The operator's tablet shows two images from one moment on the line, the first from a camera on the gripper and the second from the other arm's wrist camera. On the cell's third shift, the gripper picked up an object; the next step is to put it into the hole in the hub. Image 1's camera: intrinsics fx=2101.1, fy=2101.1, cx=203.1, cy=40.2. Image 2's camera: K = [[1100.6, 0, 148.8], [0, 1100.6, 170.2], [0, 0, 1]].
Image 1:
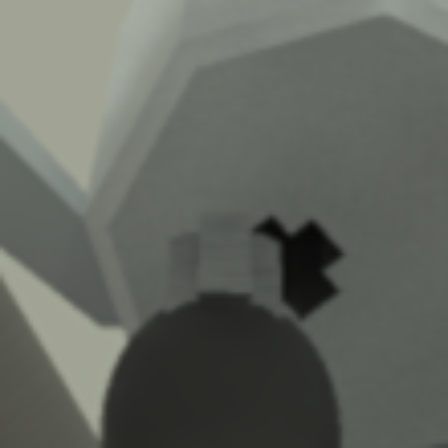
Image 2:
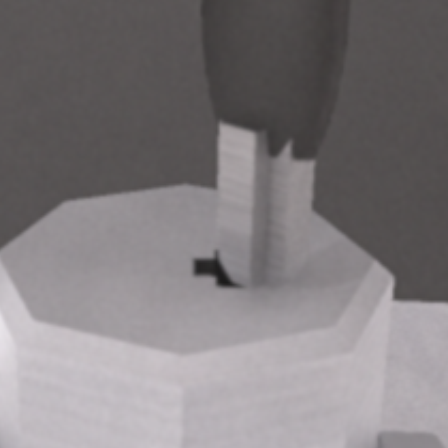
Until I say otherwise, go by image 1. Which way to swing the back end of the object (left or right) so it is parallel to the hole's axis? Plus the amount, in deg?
Left, 1 degree
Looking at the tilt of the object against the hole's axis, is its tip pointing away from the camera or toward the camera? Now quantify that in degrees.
Toward, 1 degree
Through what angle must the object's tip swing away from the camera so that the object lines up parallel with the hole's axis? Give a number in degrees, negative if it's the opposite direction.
1
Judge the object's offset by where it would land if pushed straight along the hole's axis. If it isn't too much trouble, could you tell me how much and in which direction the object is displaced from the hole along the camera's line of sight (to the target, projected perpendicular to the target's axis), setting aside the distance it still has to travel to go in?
2.7 mm toward the camera
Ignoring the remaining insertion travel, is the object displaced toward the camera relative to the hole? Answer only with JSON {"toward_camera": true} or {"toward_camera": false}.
{"toward_camera": true}
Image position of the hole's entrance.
[286, 268]
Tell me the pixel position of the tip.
[223, 247]
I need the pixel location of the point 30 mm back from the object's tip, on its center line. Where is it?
[220, 423]
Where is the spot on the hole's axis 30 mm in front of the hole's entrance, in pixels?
[291, 440]
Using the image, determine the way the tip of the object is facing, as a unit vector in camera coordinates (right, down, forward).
[0.02, -0.33, 0.94]
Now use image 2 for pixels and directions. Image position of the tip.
[260, 276]
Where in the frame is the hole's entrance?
[235, 267]
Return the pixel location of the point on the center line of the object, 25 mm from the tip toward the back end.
[270, 50]
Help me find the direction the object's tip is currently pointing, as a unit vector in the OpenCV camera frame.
[0.00, 0.94, 0.35]
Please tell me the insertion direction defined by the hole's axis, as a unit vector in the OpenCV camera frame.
[0.00, 0.93, 0.37]
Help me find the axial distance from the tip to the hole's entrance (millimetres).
1.8 mm
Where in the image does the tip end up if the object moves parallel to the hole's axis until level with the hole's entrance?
[260, 291]
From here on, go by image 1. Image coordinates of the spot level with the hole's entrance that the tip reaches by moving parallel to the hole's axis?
[224, 239]
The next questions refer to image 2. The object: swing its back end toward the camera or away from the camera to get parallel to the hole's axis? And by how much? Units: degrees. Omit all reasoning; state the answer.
Toward, 1 degree
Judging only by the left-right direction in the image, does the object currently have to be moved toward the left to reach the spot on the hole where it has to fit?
Yes
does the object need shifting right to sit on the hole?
no
